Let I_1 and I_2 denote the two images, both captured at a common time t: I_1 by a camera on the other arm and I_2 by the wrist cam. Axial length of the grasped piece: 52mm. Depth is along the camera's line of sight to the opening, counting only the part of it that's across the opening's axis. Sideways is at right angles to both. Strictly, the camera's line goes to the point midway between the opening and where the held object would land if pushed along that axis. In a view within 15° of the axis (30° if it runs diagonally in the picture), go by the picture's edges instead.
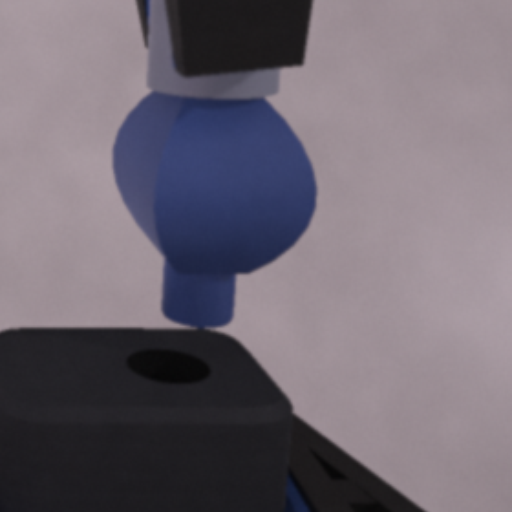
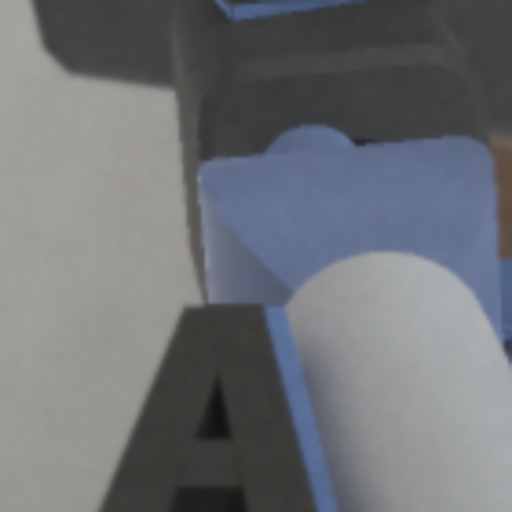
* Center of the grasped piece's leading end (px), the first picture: (196, 315)
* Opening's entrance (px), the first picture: (168, 365)
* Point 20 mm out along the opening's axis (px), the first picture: (182, 118)
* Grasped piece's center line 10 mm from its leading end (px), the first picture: (204, 196)
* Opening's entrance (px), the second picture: (355, 191)
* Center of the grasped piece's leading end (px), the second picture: (310, 172)
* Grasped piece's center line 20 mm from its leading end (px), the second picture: (386, 366)
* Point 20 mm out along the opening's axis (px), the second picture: (439, 382)
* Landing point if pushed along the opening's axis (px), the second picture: (300, 148)
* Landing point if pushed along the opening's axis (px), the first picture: (194, 350)

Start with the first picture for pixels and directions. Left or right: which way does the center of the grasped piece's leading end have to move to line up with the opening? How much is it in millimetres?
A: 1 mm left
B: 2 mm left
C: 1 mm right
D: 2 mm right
B

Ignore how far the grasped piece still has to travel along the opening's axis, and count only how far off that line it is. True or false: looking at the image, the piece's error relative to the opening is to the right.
True

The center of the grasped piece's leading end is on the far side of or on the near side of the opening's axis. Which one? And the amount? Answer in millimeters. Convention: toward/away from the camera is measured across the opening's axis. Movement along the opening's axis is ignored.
4 mm to the far side

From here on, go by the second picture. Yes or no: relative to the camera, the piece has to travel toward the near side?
No

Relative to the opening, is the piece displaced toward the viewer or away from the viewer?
Toward the viewer
